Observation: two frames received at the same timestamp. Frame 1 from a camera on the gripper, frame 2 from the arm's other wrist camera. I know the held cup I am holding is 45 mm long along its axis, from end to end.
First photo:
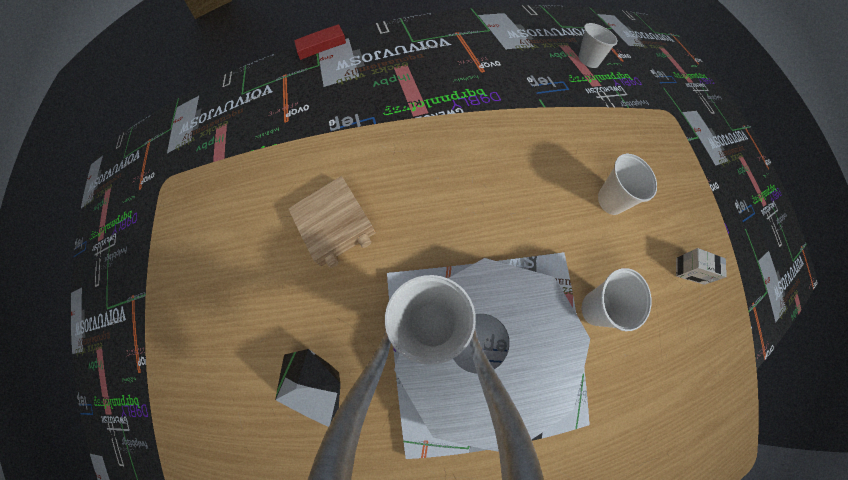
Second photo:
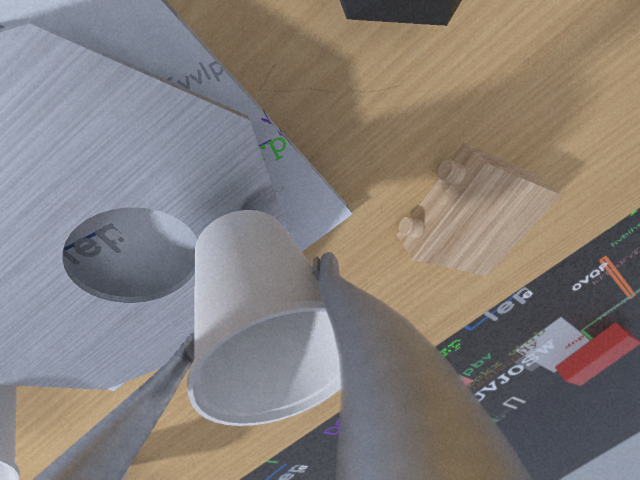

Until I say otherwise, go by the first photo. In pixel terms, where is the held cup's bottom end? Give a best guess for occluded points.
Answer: [432, 325]

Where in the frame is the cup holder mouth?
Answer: [479, 343]

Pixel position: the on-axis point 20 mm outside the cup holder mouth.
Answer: [485, 343]

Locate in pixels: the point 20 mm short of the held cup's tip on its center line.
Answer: [431, 323]

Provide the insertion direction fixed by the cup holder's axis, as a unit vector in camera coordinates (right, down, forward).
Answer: [0.02, 0.33, 0.94]

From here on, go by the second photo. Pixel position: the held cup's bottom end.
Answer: [242, 247]

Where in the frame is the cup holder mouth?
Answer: [135, 259]

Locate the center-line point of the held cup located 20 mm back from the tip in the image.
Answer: [257, 295]

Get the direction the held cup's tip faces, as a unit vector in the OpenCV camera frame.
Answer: [-0.33, -0.62, 0.71]

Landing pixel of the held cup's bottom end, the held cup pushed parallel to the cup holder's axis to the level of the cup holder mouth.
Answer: [237, 229]

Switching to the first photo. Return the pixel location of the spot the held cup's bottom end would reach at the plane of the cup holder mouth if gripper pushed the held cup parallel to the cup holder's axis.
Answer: [432, 326]

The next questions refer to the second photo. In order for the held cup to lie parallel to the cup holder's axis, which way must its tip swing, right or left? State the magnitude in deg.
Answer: 1.8° right

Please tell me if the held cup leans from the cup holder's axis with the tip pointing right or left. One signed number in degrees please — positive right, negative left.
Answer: -1.8

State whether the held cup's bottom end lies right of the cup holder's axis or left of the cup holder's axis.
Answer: Right

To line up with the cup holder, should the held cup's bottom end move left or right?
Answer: Left

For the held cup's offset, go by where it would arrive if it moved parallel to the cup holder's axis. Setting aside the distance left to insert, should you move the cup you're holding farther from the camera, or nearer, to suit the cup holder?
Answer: Farther

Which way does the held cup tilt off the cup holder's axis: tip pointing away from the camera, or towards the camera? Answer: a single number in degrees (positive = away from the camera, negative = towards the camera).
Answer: 1.0
